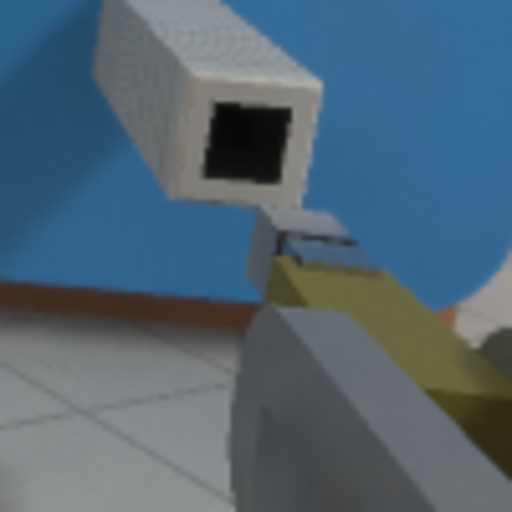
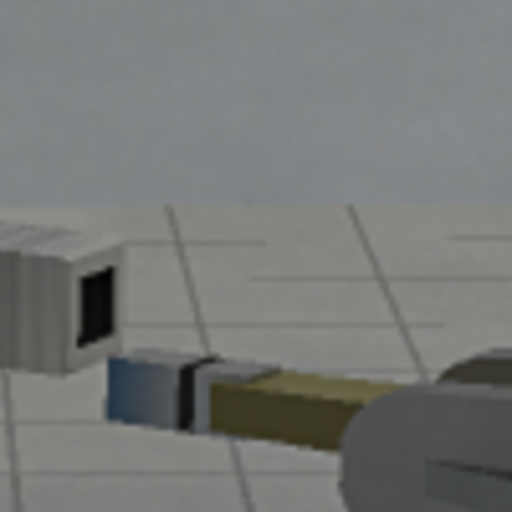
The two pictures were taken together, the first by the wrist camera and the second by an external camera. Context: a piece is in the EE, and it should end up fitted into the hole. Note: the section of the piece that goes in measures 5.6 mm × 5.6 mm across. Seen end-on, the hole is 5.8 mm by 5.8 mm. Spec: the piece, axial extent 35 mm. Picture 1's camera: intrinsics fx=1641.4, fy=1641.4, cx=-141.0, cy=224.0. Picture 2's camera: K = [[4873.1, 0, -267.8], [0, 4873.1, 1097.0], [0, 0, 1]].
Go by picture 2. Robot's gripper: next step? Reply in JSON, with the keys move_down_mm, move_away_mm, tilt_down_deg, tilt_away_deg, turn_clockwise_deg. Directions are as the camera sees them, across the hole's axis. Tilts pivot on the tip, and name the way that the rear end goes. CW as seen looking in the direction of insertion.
{"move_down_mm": -6.1, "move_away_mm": -6.0, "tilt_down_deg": 0, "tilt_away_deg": 0, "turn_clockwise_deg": -2}

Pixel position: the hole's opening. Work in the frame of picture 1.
(246, 143)

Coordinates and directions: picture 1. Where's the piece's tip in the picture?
(286, 242)

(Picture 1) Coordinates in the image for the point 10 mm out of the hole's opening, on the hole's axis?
(278, 178)

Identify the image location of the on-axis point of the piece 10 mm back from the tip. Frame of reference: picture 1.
(319, 284)

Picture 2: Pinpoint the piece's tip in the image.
(122, 383)

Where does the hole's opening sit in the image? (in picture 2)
(96, 306)

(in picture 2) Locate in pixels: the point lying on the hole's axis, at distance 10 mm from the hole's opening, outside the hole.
(199, 320)

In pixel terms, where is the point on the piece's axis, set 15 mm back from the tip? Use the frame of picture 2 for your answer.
(276, 405)

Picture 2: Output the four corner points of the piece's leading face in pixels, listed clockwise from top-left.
(106, 356), (139, 346), (137, 410), (104, 421)

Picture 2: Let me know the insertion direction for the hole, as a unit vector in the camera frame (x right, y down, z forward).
[-0.82, -0.20, 0.53]

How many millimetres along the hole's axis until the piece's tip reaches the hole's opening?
0.1 mm

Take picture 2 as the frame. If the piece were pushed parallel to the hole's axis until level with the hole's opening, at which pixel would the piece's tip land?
(120, 383)

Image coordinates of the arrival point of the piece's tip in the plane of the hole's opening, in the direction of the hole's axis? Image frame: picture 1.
(285, 241)
